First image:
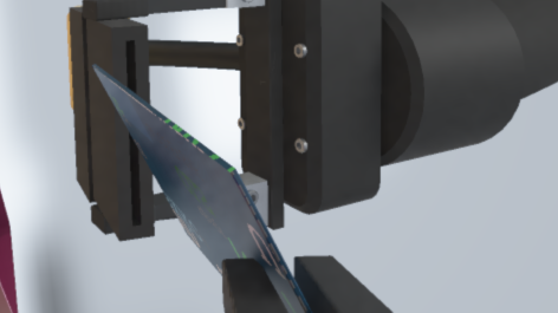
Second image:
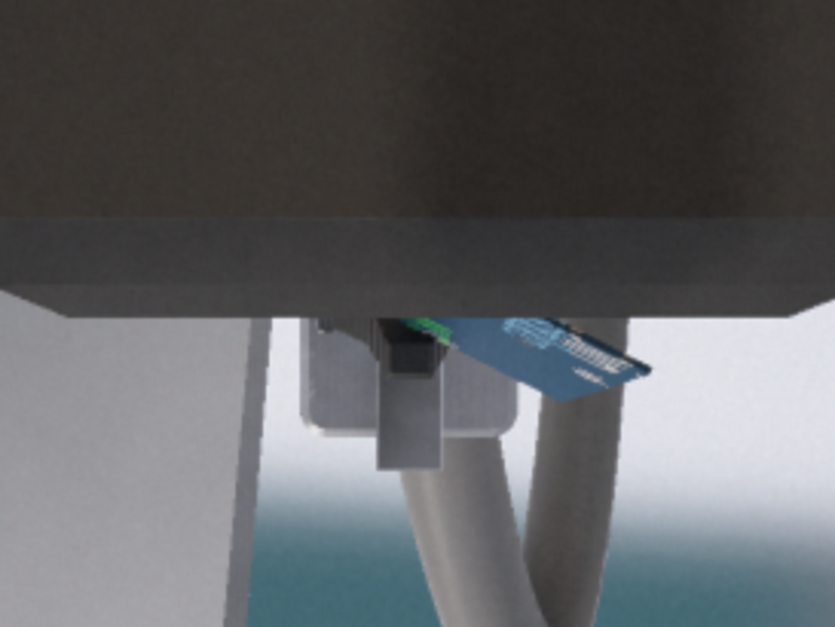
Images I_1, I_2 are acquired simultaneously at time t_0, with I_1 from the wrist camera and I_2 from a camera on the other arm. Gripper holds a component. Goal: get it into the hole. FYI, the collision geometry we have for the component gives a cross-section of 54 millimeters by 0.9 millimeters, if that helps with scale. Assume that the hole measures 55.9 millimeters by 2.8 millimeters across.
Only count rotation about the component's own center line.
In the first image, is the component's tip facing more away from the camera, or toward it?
away

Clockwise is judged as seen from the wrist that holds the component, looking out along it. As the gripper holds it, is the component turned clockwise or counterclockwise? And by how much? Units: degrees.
counterclockwise, 26.6 deg

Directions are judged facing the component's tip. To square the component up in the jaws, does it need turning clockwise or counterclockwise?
counterclockwise

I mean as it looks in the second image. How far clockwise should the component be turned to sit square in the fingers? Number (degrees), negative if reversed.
-26.6
